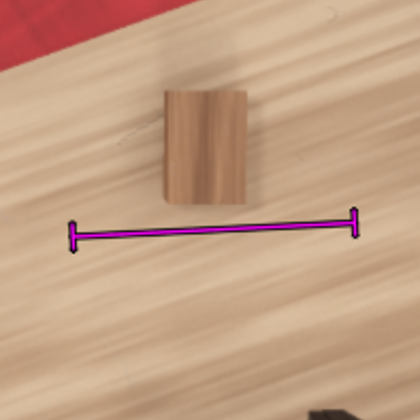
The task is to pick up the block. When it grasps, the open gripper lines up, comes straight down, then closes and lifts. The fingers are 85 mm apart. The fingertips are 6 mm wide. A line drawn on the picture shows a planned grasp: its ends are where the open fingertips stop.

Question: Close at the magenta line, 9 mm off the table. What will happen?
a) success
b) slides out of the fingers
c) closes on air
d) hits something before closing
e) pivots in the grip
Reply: c
